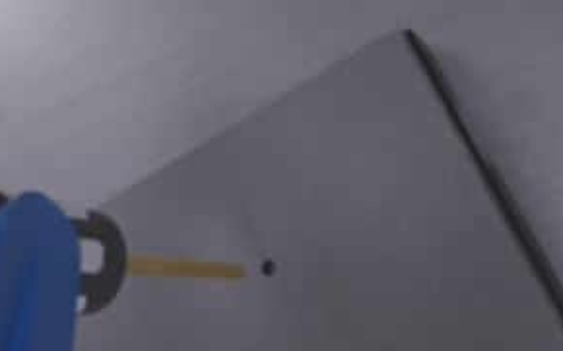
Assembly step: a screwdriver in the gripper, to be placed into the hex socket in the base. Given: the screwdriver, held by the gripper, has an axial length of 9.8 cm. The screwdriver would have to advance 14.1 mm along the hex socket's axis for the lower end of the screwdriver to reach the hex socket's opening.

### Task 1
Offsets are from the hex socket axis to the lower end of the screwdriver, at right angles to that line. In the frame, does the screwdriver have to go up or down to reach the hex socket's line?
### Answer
It has to go up in the frame.

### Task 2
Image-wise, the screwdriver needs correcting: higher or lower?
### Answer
Higher

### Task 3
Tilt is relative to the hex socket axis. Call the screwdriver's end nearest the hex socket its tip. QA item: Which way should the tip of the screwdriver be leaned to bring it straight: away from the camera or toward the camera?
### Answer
The tip should be leaned 3° toward the camera.

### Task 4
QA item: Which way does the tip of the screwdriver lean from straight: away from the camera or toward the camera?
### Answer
The tip leans 3° away from the camera.

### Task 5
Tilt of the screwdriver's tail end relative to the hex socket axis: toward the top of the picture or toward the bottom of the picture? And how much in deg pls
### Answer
down, 5°

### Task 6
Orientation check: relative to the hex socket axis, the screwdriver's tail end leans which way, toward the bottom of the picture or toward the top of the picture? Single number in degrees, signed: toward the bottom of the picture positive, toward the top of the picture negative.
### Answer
+5

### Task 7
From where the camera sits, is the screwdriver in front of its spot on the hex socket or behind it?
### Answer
in front

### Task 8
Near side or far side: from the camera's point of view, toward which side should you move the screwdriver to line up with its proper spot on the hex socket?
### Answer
Far side

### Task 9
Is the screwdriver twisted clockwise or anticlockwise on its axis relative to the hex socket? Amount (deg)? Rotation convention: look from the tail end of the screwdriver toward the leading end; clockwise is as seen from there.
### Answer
Unclear from this view: probably between 17° clockwise and 17° anticlockwise. I'd look again from closer, or from another side.
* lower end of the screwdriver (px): (239, 271)
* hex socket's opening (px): (268, 267)
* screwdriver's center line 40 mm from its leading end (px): (121, 263)
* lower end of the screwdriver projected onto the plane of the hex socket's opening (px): (273, 281)
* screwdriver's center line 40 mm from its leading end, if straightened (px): (115, 237)
